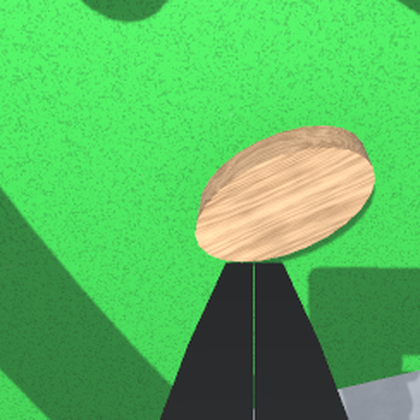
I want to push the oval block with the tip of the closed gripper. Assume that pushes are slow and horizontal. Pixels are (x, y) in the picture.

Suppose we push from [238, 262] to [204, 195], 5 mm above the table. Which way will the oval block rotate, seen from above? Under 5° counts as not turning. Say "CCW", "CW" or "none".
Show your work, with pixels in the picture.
In the picture, it goes mostly up.
The center of mass is at [282, 193]. Projected to the push's height, it's at [281, 185].
The push's line passes left of the center of mass.
Pushing up, left of the center of mass, turns it clockwise.
Answer: CW
